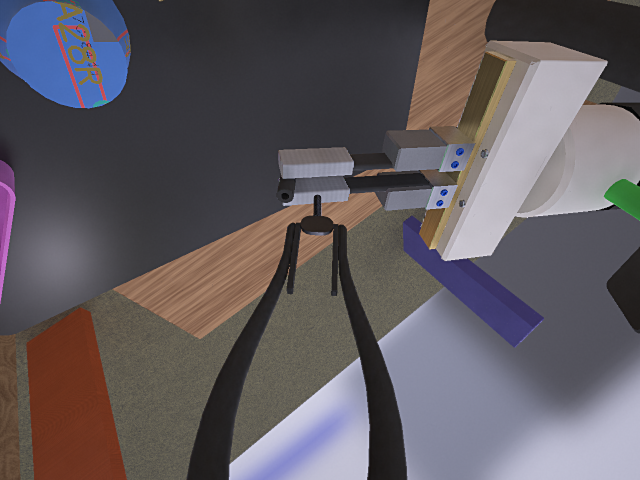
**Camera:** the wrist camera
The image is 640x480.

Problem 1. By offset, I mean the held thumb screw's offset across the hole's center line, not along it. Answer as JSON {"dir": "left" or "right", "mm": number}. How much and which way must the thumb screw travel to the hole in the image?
{"dir": "left", "mm": 17}
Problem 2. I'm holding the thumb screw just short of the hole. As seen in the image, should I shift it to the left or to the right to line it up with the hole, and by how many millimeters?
To the left, 17 mm
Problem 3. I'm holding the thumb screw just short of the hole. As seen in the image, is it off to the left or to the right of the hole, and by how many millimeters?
To the right, 17 mm
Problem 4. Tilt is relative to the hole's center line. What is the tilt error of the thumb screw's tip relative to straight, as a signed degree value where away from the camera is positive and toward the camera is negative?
-5°
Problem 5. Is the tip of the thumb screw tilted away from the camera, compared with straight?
No
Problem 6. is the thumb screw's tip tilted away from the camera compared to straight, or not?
no
